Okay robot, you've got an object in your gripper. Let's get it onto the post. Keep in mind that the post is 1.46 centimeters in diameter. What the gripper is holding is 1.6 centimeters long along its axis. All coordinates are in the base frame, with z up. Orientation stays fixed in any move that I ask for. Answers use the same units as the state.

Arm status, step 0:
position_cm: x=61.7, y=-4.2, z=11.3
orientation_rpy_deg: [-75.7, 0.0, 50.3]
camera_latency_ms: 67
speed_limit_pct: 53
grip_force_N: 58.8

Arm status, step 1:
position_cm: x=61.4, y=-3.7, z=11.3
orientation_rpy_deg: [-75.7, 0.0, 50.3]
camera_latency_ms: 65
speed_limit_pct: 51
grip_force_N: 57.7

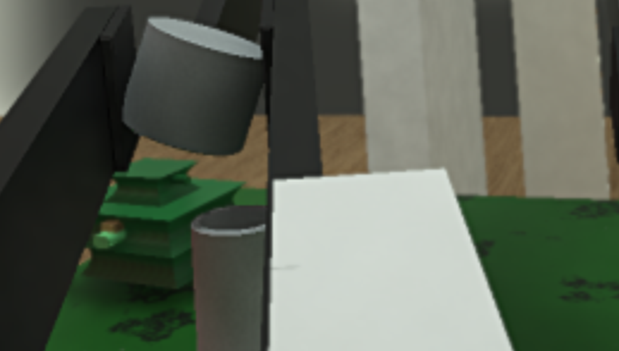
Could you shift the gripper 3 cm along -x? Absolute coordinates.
x=58.4, y=-3.7, z=11.3

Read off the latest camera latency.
65 ms

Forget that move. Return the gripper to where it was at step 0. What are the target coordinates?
x=61.7, y=-4.2, z=11.3
